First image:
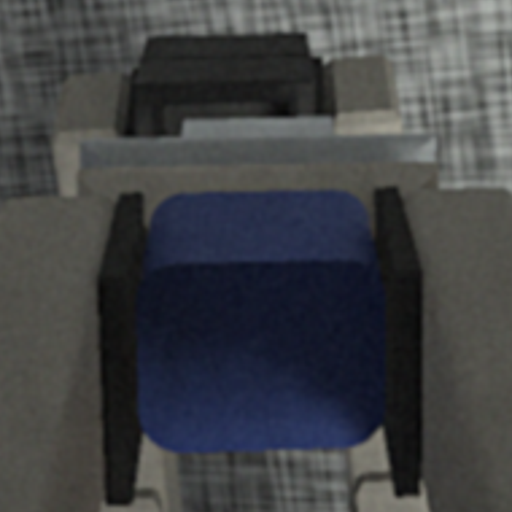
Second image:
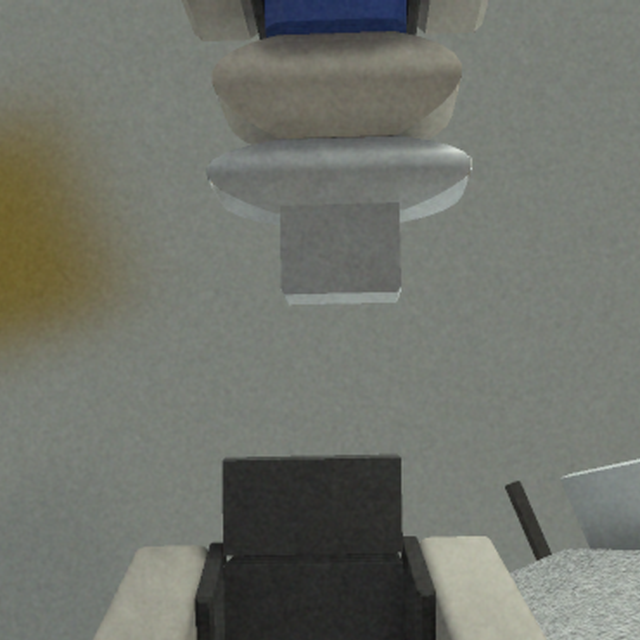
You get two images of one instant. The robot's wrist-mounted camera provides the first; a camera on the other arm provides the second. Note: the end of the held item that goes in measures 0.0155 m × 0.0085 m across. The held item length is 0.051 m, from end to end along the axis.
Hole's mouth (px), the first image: (225, 140)
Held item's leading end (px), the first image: (258, 155)
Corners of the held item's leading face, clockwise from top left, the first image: (188, 120), (327, 117), (328, 189), (190, 192)
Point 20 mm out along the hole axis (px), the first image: (222, 193)
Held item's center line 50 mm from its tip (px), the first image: (261, 351)
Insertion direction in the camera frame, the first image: [-0.04, -0.20, 0.98]
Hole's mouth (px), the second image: (313, 456)
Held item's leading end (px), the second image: (341, 298)
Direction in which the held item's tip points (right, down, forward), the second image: [0.02, 1.00, -0.06]
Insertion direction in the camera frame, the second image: [0.02, 1.00, -0.06]
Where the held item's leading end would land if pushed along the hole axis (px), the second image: (345, 456)
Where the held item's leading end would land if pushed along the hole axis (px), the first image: (257, 102)

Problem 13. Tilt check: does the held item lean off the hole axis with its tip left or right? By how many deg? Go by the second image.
0°

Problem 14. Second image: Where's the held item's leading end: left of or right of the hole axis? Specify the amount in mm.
Right, 4.1 mm

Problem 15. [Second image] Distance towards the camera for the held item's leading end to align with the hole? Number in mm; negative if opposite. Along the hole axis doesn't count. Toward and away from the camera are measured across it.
4.5
